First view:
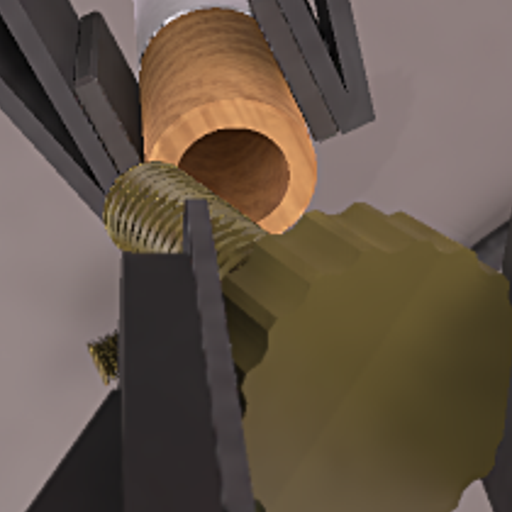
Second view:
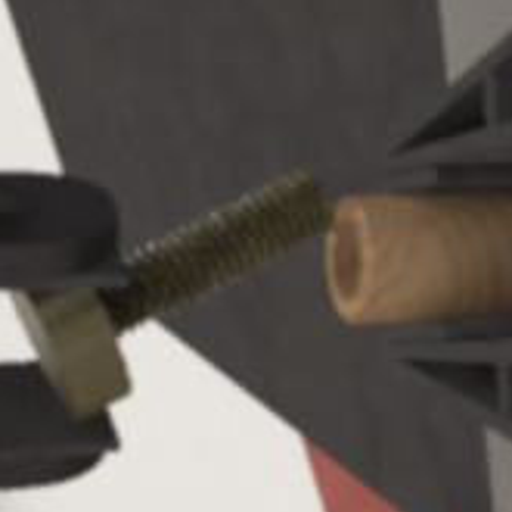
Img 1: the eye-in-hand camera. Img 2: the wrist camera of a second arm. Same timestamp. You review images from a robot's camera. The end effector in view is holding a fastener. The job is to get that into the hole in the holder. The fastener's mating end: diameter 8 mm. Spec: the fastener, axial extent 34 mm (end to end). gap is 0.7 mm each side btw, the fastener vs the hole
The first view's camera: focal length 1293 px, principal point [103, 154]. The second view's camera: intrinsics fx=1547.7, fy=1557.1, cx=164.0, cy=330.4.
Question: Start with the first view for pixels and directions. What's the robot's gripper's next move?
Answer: Swing the fastener's tail end 22.2 deg to the left and 6.5 deg away from the viewer, pivoting on its tip. Shift the fastener 7.0 mm to the right. Then guide it straight in.
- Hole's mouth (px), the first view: [232, 178]
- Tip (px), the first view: [147, 207]
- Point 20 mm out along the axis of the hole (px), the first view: [259, 320]
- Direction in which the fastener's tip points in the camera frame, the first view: [-0.36, -0.28, 0.89]
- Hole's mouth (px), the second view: [346, 259]
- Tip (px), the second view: [320, 199]
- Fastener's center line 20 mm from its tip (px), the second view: [156, 280]
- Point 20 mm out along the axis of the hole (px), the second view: [169, 267]
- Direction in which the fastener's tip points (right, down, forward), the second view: [0.88, -0.44, 0.18]
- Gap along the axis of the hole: 3.6 mm
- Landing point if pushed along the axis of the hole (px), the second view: [351, 198]
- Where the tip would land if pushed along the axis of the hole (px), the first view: [145, 184]
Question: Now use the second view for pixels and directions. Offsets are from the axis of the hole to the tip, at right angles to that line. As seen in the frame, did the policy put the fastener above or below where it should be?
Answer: Above
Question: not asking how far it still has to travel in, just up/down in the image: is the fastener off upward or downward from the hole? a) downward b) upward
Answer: b
